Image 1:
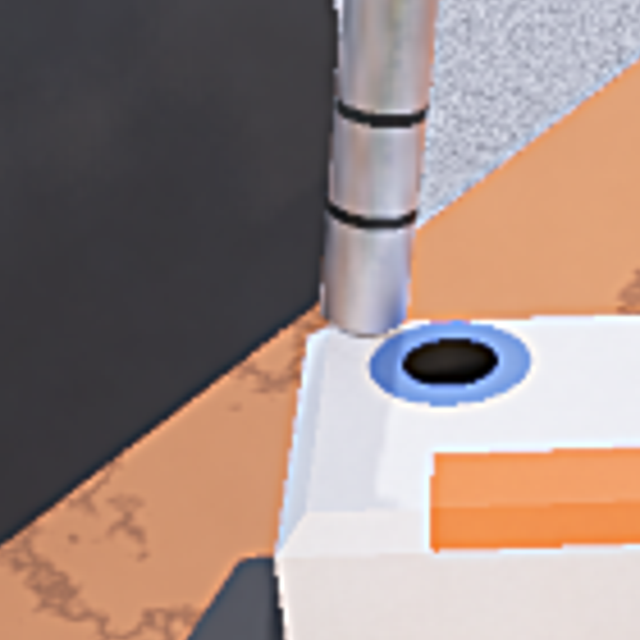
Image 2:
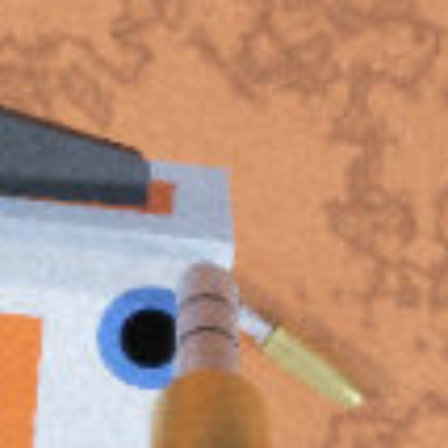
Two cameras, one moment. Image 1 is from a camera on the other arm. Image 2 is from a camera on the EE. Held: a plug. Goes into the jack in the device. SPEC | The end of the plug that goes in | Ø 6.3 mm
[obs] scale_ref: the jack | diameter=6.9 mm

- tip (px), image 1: (362, 323)
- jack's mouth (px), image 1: (450, 362)
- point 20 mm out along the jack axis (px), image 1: (433, 95)
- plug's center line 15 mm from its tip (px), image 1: (379, 130)
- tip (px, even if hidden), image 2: (205, 286)
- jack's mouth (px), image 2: (150, 338)
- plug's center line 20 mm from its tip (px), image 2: (207, 372)
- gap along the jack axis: 0.5 mm
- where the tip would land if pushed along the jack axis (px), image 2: (205, 285)
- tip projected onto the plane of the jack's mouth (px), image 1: (362, 329)
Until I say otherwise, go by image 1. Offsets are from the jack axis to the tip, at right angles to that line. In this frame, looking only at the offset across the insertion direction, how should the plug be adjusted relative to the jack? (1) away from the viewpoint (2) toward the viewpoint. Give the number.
2
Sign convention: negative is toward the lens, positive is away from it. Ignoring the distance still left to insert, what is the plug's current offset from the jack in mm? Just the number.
5.6
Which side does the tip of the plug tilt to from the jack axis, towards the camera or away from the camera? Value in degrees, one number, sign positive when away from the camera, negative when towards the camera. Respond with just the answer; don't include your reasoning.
-1
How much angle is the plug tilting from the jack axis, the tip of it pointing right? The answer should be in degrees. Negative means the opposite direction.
-9
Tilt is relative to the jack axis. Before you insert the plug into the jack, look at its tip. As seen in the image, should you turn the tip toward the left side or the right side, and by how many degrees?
The right side, 9 degrees
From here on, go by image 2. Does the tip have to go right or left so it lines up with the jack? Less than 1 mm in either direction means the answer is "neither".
left
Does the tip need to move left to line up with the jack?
yes
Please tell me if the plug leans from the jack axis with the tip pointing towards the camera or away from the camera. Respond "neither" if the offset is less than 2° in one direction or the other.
towards
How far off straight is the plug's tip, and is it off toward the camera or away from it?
9°, toward the camera
